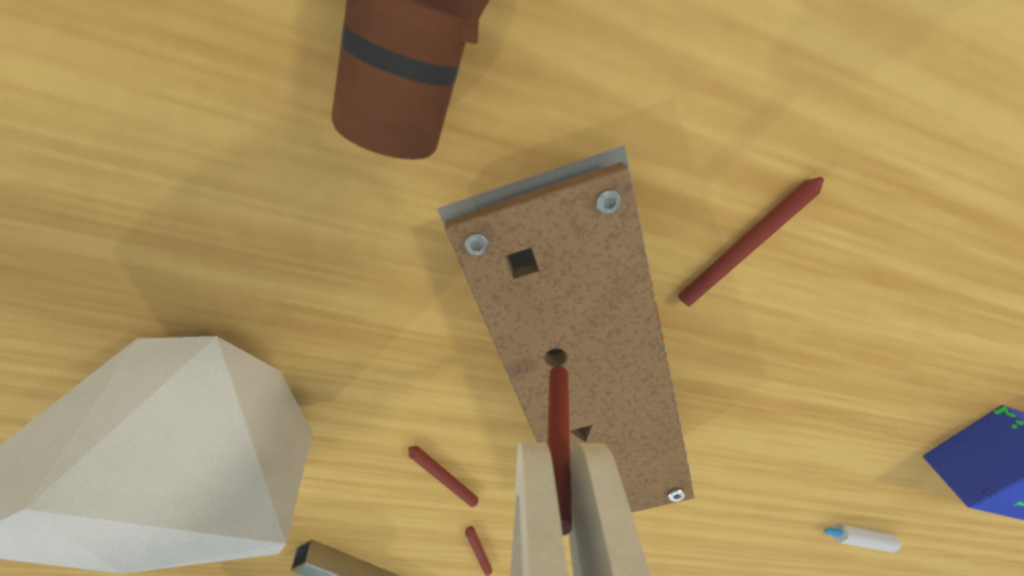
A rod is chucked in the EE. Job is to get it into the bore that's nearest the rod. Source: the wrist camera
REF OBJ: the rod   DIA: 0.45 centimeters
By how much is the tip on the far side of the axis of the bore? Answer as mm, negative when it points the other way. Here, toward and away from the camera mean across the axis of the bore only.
-1.2
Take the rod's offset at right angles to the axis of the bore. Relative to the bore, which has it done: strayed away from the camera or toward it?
toward
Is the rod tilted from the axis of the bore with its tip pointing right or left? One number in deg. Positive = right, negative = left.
7
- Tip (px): (558, 366)
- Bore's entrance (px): (555, 357)
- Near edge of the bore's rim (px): (554, 349)
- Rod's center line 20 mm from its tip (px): (558, 426)
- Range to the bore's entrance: 11.9 cm
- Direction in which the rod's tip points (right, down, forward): [0.09, -0.49, 0.87]
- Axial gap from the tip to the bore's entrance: 5.1 mm
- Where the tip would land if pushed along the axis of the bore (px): (556, 354)
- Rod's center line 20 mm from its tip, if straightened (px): (570, 427)
